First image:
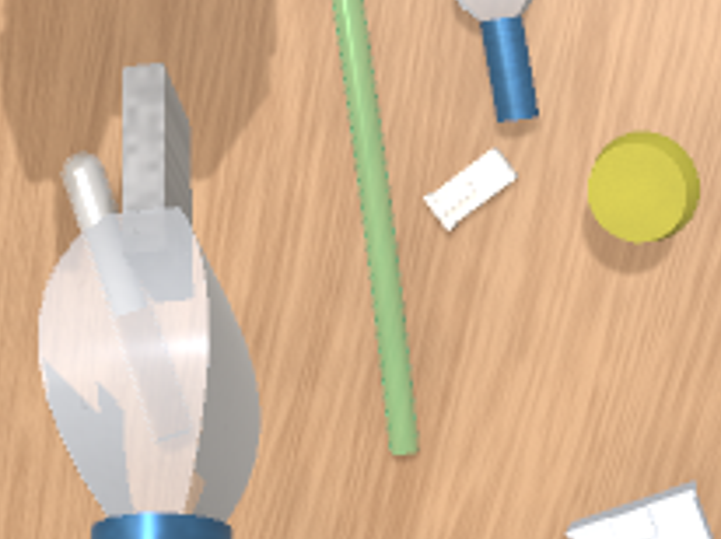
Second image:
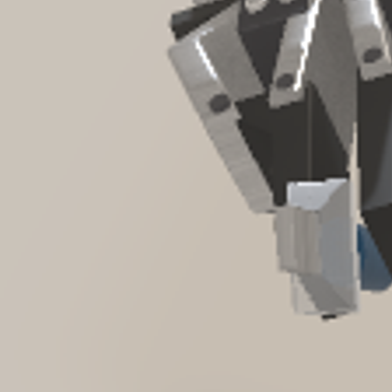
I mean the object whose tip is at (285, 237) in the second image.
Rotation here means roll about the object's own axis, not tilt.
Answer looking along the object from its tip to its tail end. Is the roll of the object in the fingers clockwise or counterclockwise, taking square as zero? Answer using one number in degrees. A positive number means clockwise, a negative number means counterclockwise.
12

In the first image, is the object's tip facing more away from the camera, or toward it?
away
